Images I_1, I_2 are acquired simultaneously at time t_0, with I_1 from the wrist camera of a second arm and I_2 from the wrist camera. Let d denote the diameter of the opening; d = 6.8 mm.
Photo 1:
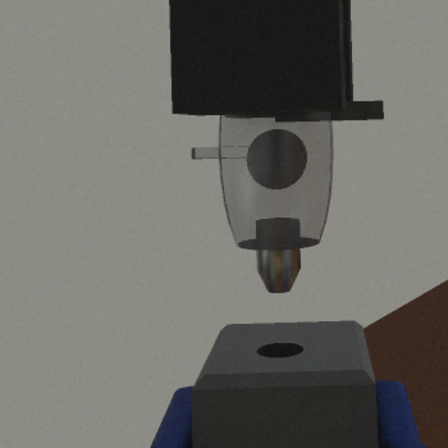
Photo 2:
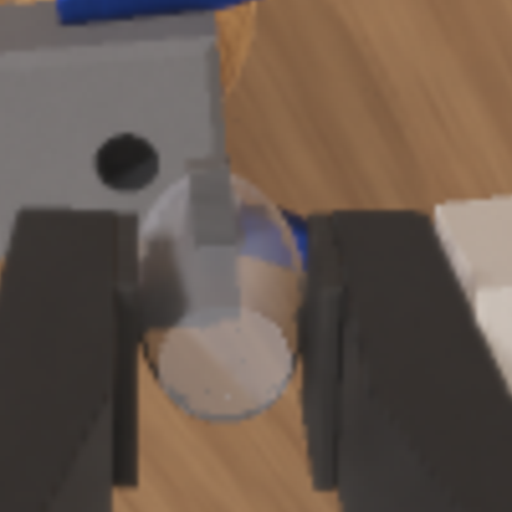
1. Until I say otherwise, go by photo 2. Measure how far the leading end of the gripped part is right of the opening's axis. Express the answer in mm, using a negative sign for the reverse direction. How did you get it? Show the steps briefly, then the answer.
Leading end at (210, 195), opening at (127, 163)
Gap along the axis ≈ 10.3 mm
Pushed straight in, it lands at (206, 152)
Its miss has a component of 79.8 px right
Scale that way ≈ 9.55 px/mm
Offset = 79.8 / 9.55 = 8.4 mm
=> 8.4
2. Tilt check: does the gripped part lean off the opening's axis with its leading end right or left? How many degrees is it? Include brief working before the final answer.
Leading end at (210, 195)
30 mm back along its center line: (223, 350)
If it were straight, that would be at (223, 350)
The difference has a component of 0.1 px right
At about 11.7 px/mm, that's 0.1 / 11.7 = 0.0 mm
Its back end leans asin(0.0 / 30) = 0° that way
=> 0°
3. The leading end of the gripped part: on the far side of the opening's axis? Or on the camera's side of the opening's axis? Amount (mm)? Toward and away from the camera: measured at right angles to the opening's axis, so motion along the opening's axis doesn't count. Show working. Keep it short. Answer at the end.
Photo 2: leading end at (210, 195), opening at (127, 163)
Photo 1: leading end at (279, 290), opening at (280, 350)
Let g be the gap along the axis, d the offset away from photo 2's camera, and s the offset to the right in photo 2
s ≈ 8.4 mm
In photo 2 it looks 3.2 mm out along the axis: 0.42 g + 0.91 d - 0.04 s = 3.2
In photo 1 it looks 7.4 mm out along the axis: 0.96 g + 0.03 d - 0.29 s = 7.4
Solving: g = 10.3 mm, d = -0.9 mm
=> Camera's side, 0.9 mm
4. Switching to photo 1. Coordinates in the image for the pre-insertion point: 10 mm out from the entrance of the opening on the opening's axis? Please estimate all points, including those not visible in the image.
(278, 279)
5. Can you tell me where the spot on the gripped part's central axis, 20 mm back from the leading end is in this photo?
(276, 140)
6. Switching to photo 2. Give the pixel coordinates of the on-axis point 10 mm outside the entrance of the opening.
(126, 205)
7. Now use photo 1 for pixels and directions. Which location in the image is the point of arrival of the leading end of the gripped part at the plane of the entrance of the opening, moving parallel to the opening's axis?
(280, 370)
